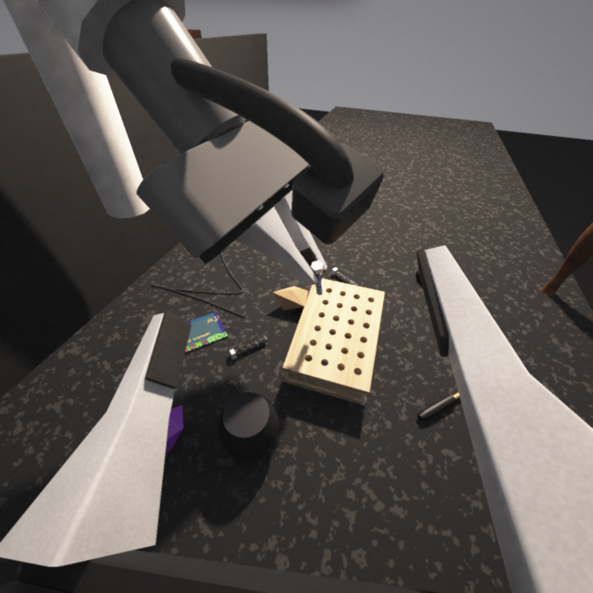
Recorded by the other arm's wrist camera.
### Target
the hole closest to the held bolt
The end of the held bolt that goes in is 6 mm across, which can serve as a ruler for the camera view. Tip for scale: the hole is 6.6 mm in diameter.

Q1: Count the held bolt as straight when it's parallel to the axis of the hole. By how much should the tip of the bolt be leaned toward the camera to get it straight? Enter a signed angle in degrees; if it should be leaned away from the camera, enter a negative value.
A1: 6°
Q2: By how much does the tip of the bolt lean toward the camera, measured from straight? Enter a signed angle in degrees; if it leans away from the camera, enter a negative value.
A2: -6°
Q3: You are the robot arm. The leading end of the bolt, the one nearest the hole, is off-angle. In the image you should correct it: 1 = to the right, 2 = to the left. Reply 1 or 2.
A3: 2
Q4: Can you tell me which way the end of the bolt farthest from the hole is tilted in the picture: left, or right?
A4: Left
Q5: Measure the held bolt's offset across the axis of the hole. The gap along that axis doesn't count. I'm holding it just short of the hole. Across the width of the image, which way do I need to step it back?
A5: To the right.
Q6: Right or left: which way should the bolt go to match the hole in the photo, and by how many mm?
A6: Right, 3.4 mm
